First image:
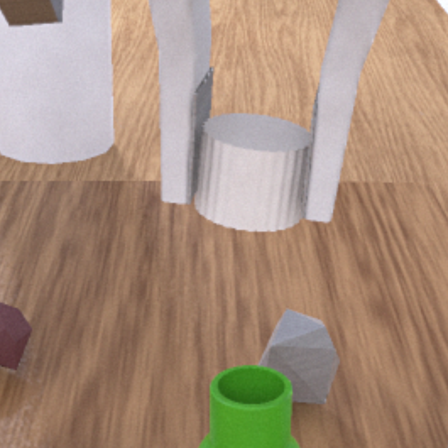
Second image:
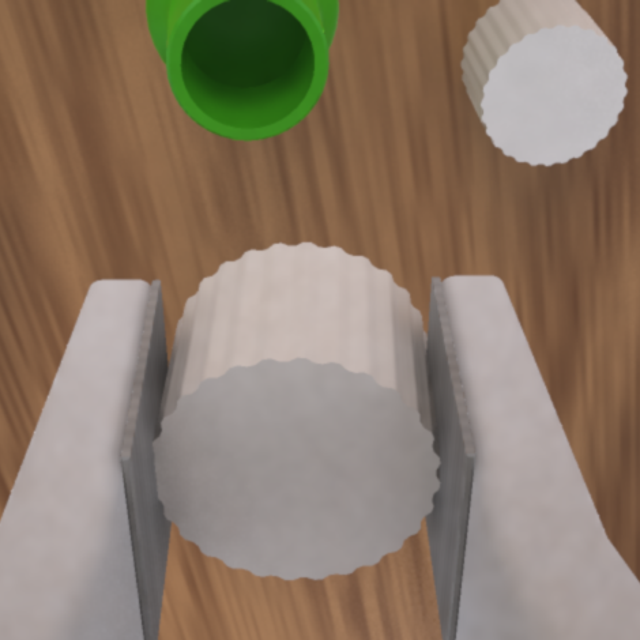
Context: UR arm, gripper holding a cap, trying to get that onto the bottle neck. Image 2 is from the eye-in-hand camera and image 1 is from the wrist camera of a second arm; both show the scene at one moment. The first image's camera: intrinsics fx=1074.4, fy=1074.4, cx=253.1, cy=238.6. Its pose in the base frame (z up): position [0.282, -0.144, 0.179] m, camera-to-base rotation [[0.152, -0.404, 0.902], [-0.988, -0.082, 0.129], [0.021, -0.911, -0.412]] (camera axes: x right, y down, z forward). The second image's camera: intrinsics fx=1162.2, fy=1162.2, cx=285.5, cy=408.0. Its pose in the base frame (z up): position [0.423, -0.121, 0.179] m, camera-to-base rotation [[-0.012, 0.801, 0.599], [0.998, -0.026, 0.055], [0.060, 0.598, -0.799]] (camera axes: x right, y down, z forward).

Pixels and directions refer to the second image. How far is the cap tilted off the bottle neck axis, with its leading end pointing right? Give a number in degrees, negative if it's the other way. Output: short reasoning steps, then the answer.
Leading end at (301, 353)
10 mm back along its center line: (297, 425)
If it were straight, that would be at (310, 424)
The difference has a component of 12.6 px left
At about 12.67 px/mm, that's 12.6 / 12.67 = 1.0 mm
Its tail end leans asin(1.0 / 10) = 6° that way, so its leading end points right
Answer: 6
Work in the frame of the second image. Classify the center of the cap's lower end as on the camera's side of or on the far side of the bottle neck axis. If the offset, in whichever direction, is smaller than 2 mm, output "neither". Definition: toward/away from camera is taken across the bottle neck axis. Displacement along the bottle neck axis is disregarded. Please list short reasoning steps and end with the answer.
The second image: leading end at (301, 353), bottle neck at (247, 65)
The first image: leading end at (248, 208), bottle neck at (251, 385)
Let g be the gap along the axis, d the offset away from the second image's camera, and s the offset to the right in the second image
s ≈ 1.9 mm
In the second image it looks 24.0 mm out along the axis: 0.35 g + 0.94 d - 0.02 s = 24.0
In the first image it looks 35.1 mm out along the axis: 0.85 g + 0.53 d + 0.02 s = 35.1
Solving: g = 33.0 mm, d = 13.3 mm
Answer: far side
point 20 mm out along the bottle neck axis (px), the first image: (253, 297)
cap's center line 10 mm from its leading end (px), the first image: (254, 162)
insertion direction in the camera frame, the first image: [-0.02, 0.91, 0.41]
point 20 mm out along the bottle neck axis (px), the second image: (255, 147)
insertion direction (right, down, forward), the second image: [-0.06, -0.60, 0.80]
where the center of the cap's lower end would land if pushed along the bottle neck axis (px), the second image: (279, 183)
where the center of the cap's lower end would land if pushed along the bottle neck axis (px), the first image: (245, 351)
